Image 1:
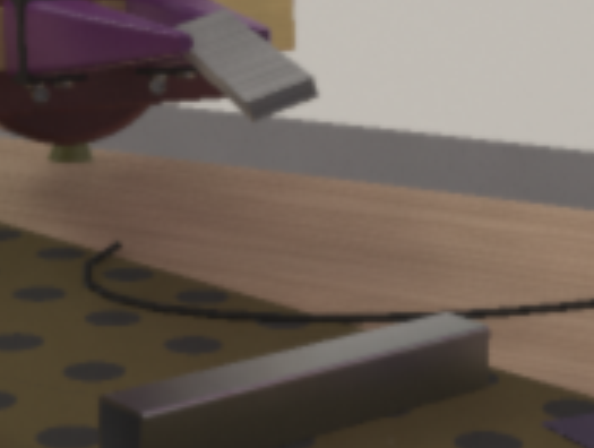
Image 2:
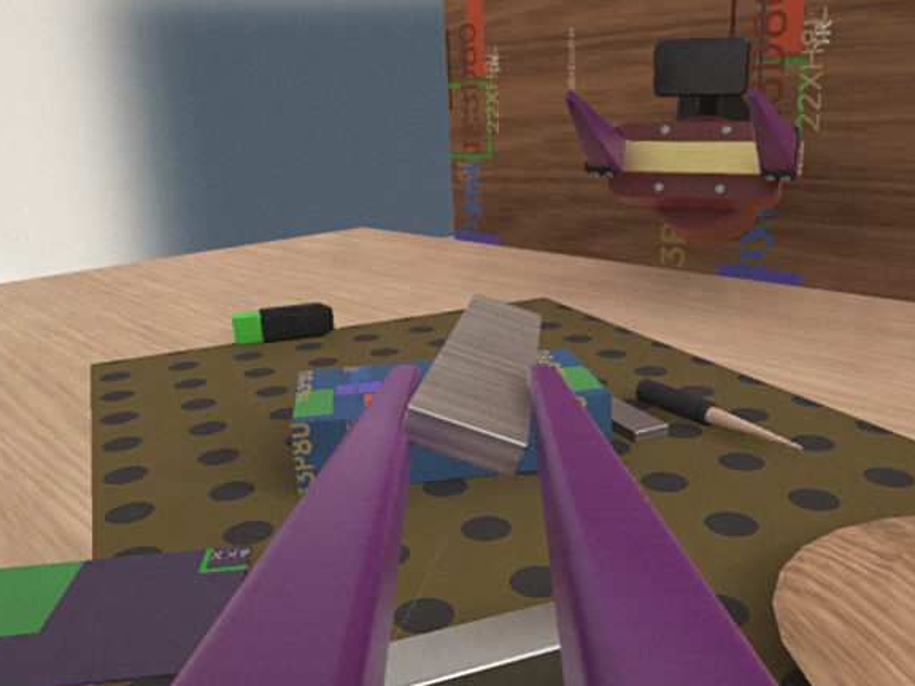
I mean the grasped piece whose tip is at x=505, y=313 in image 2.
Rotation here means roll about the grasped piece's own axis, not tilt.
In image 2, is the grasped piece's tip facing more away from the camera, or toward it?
Away
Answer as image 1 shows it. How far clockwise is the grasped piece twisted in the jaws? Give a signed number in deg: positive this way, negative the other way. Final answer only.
-18
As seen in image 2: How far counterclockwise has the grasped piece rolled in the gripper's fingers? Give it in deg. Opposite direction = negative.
-18
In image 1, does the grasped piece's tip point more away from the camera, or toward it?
Toward
